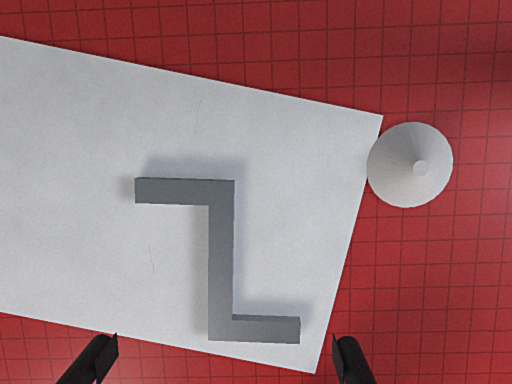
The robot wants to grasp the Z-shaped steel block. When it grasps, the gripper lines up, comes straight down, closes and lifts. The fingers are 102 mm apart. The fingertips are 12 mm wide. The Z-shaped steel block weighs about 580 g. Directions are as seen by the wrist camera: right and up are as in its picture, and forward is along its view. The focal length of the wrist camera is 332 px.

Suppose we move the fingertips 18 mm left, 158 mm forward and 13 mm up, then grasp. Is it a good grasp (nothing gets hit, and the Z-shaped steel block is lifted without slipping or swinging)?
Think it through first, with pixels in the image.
Open fingertips: (168, 254) and (275, 254)
Their height above the table: 7 mm
Way in: clear.
The fingers overlap it by 4 mm from their tips.
Width at the pads: 22 mm
Once gripped, the pads press on it head-on.
Weight: about 580 g
Center of mass: (221, 262), 9 mm horizontally from the middle of where it's gripped
The pads can hold that.
Answer: Yes

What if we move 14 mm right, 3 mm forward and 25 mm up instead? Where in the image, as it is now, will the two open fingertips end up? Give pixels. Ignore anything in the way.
(148, 289) and (359, 290)

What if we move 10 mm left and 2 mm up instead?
(97, 340) and (310, 342)

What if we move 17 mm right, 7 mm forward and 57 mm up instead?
(158, 224) and (364, 224)

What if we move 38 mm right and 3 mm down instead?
(197, 350) and (412, 352)

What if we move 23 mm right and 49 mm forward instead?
(187, 308) and (351, 309)

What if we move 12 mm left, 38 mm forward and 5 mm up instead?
(124, 305) and (296, 306)

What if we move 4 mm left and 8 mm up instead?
(110, 327) and (324, 328)
